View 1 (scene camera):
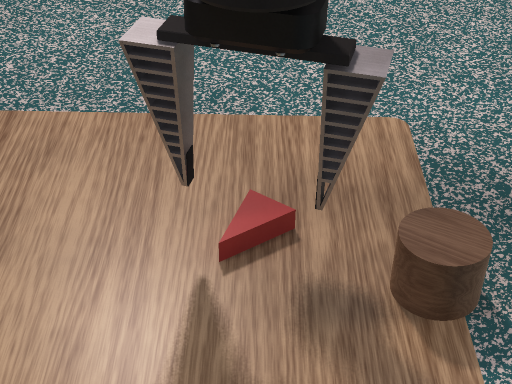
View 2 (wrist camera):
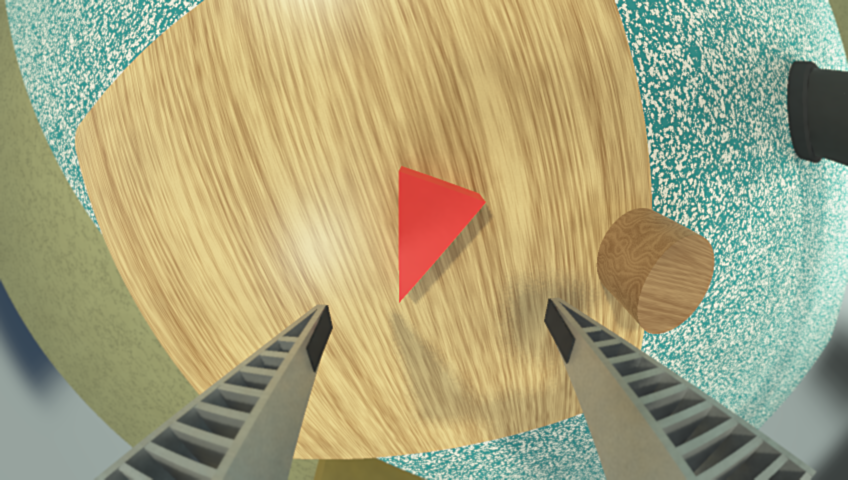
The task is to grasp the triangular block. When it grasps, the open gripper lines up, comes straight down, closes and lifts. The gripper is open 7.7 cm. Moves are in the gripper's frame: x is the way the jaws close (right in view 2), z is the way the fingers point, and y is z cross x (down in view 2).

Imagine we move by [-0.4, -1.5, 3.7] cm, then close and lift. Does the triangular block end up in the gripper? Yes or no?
Yes

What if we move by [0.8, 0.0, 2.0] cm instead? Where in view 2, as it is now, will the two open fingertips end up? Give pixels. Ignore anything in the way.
[363, 288] and [548, 281]

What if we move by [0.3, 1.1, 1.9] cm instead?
[354, 312] and [533, 306]
